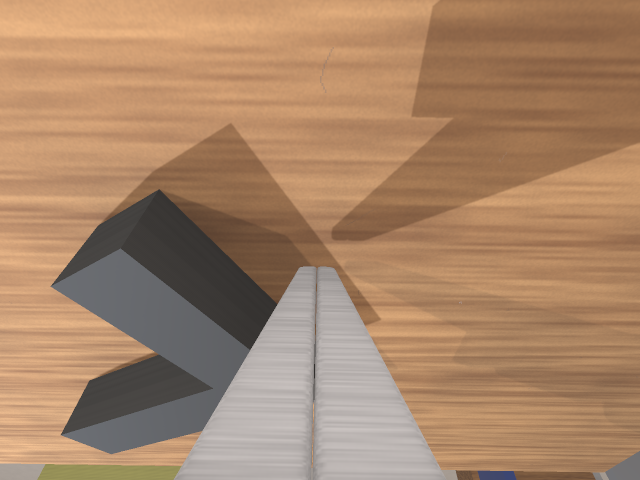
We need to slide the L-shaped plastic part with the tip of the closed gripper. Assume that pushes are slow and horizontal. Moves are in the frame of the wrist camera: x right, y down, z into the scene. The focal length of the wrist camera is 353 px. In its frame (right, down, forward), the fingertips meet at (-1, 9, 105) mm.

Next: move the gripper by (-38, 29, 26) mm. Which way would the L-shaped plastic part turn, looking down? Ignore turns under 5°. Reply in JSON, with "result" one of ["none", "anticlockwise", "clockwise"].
{"result": "none"}
